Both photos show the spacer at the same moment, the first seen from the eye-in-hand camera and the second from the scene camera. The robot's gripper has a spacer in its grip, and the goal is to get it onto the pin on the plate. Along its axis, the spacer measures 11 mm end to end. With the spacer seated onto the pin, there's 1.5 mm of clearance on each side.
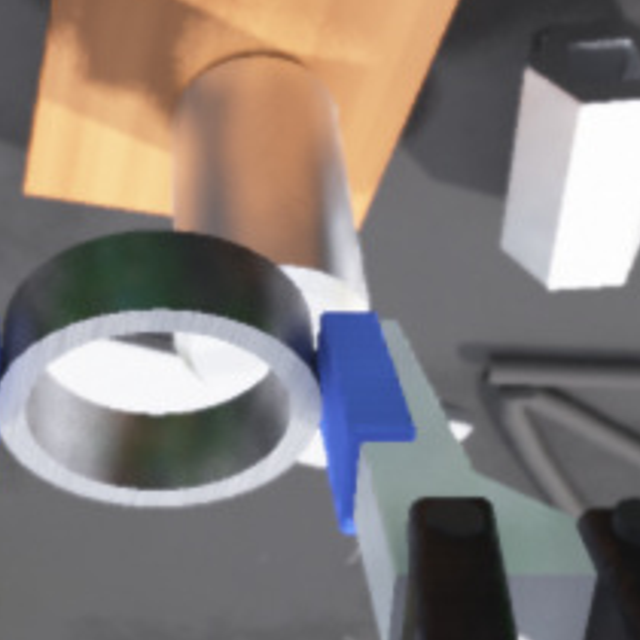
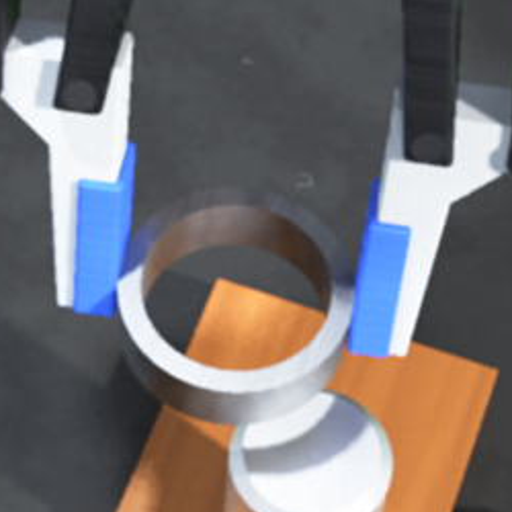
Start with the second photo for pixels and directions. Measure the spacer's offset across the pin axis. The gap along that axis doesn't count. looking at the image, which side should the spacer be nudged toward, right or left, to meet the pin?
right
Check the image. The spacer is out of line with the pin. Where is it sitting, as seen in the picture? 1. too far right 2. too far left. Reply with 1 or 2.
2
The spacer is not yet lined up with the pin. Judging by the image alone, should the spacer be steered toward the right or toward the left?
Toward the right
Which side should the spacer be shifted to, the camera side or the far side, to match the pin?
The camera side, 15 mm.
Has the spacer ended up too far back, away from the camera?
Yes
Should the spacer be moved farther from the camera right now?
No
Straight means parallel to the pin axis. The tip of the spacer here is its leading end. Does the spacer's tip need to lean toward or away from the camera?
It needs to lean toward the camera.
